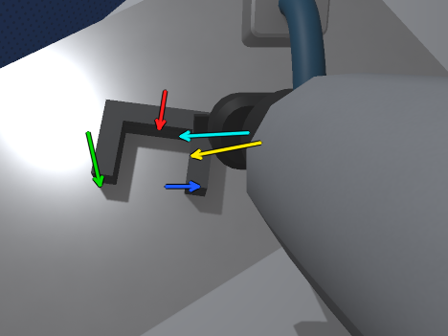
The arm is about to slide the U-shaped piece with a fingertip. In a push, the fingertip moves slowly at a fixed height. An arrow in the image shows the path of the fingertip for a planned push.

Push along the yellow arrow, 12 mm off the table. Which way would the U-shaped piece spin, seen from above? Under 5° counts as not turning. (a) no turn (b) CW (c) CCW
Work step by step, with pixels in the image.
The push goes from (260, 142) to (192, 155).
In the image, it goes mostly left.
The center of mass is at (156, 140).
The push's line passes below the center of mass.
Pushing left, below the center of mass, turns it clockwise.
Answer: b
